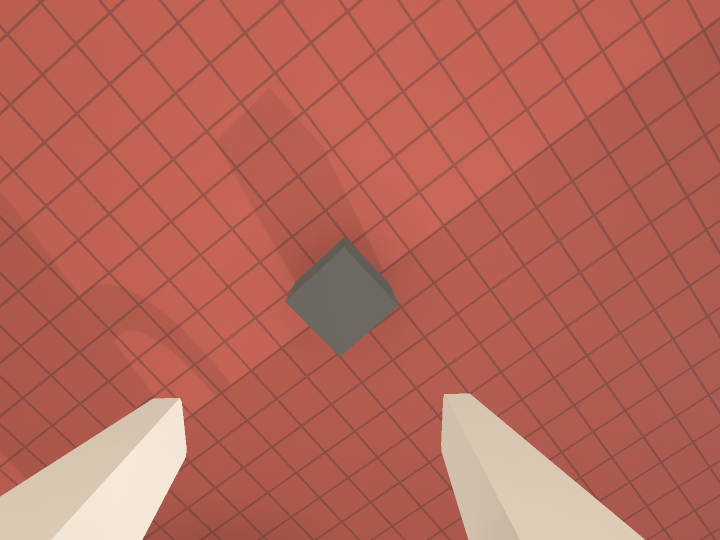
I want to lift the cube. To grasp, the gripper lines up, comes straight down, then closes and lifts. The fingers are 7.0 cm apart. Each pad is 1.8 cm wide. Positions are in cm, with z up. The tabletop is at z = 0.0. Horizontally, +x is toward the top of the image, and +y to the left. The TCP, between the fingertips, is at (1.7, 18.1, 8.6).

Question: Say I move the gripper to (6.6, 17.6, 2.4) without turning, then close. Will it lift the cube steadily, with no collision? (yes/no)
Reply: no

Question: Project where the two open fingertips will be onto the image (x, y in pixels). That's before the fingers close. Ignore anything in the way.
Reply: (246, 222) and (425, 221)
